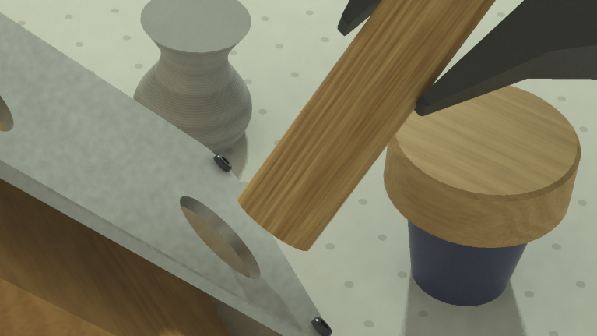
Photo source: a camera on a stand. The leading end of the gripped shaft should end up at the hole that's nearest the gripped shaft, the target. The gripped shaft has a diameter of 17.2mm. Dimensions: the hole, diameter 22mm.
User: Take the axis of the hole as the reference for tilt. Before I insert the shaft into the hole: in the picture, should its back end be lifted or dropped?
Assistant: Dropped
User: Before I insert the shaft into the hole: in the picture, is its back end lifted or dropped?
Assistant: Lifted
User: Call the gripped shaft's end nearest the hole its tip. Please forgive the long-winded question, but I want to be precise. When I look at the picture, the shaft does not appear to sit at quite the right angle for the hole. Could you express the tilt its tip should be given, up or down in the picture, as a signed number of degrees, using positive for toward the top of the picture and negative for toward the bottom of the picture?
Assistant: +9°
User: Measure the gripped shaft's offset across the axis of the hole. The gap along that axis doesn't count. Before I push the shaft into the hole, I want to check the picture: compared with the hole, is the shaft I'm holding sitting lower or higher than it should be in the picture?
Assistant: lower
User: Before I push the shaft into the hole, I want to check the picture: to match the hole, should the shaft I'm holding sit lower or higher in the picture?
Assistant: higher
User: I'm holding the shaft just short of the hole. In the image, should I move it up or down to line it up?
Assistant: up
